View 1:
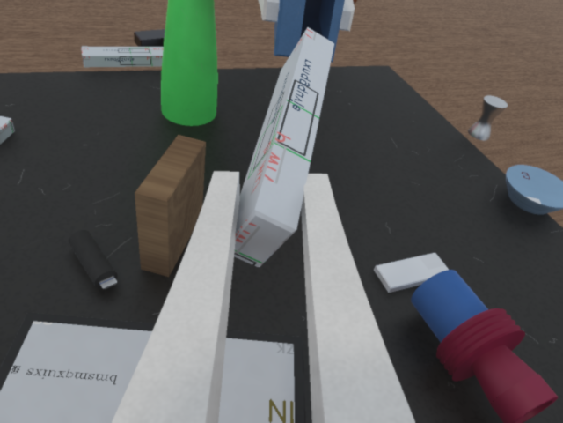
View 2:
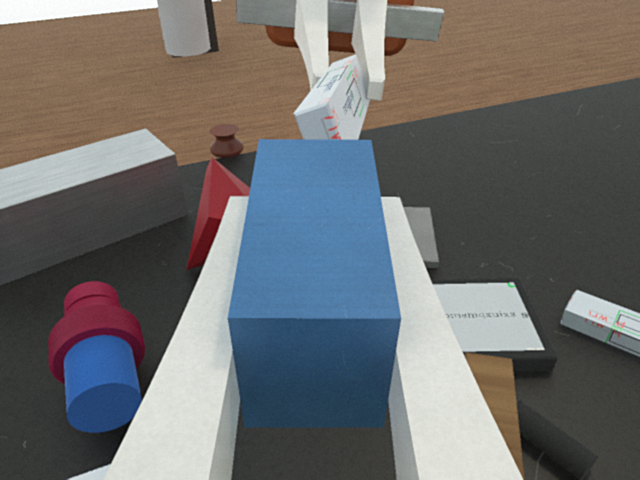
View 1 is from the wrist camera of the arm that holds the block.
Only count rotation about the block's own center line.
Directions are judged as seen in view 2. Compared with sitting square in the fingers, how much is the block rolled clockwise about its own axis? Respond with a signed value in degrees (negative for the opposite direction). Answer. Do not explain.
-26
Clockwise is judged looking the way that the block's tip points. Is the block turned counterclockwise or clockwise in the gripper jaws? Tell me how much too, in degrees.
Clockwise, 26 deg
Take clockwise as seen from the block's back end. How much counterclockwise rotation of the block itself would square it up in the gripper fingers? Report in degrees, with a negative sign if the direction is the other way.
26
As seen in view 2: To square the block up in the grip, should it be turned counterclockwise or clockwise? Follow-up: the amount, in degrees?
Clockwise, 26 deg
